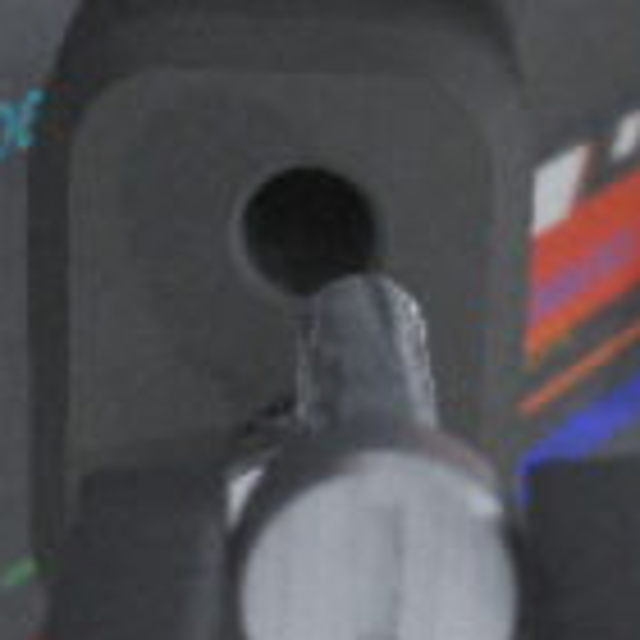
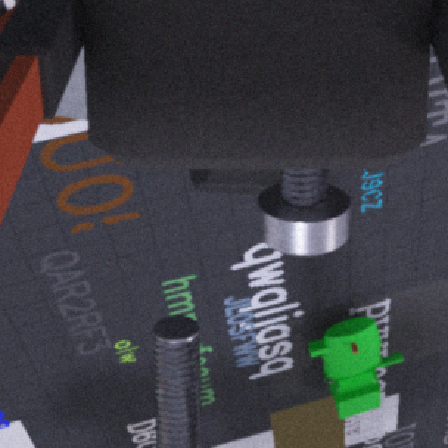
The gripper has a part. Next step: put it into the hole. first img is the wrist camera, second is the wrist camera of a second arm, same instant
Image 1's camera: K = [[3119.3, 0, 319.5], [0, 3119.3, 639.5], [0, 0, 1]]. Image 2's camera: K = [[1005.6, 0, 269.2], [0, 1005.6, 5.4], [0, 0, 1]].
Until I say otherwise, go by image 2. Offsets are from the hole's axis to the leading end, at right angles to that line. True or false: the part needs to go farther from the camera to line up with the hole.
True
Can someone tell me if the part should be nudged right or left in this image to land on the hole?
It should be nudged right.
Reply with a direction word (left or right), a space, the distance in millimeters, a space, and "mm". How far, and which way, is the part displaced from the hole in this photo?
left 2.5 mm
